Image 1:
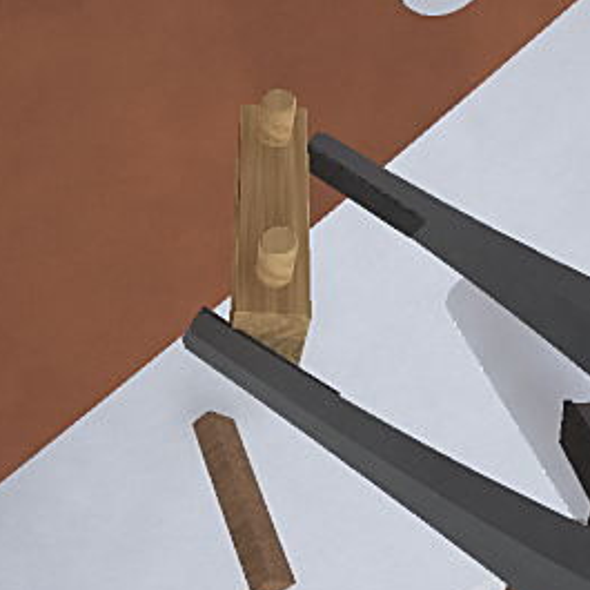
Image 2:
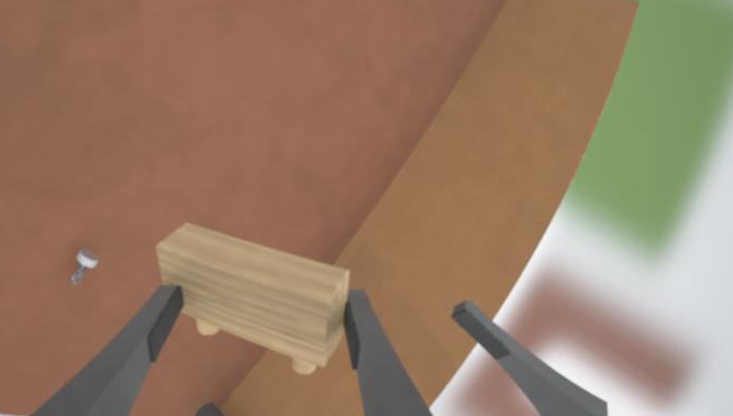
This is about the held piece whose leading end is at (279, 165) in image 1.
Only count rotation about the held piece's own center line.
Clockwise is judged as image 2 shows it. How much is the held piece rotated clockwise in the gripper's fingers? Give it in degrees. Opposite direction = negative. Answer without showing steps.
26
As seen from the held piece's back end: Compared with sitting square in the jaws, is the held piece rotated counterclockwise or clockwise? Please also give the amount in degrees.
clockwise, 26°
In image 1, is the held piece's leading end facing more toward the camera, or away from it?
toward
